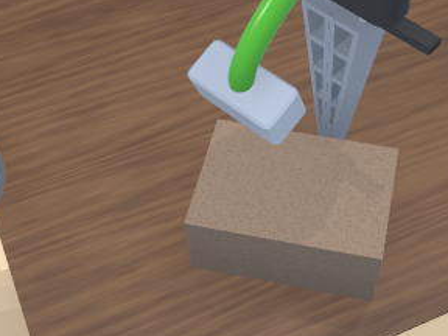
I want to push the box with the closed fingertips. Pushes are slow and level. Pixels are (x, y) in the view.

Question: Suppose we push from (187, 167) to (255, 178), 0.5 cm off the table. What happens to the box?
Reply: It slides, and turns clockwise by about 20° (seen from above).

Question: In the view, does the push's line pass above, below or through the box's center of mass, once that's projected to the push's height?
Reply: Above it

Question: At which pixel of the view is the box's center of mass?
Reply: (293, 208)

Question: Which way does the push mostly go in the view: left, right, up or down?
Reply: right
